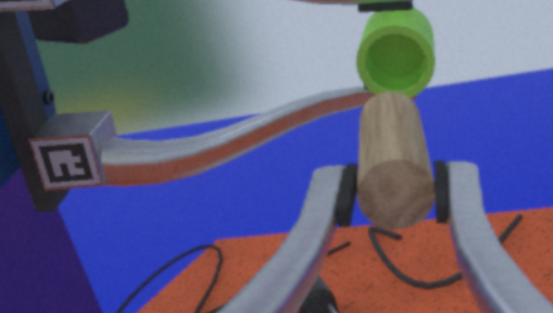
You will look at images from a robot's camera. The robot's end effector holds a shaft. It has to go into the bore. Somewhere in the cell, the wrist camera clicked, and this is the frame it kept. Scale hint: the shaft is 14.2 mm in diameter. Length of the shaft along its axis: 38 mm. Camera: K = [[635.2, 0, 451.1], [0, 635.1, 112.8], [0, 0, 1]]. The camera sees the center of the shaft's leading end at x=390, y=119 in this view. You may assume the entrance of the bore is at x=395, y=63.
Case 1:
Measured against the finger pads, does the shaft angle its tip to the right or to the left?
left

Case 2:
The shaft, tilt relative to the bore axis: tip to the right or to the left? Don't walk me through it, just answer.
left

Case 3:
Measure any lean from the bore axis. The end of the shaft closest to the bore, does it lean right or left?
It leans left.

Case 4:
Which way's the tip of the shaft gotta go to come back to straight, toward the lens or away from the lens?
Toward

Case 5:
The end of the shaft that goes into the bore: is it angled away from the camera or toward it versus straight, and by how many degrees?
Away from the camera, 4°

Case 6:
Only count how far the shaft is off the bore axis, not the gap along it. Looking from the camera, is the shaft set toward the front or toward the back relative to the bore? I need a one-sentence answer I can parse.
It is set toward the back.

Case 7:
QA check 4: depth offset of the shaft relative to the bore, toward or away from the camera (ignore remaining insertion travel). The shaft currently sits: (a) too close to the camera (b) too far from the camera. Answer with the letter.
b
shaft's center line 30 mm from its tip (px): x=395, y=175
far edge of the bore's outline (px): x=392, y=90
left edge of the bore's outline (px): x=365, y=59
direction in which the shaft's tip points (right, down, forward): [-0.12, -0.35, 0.93]
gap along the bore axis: 30.5 mm
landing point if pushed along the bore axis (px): x=395, y=74
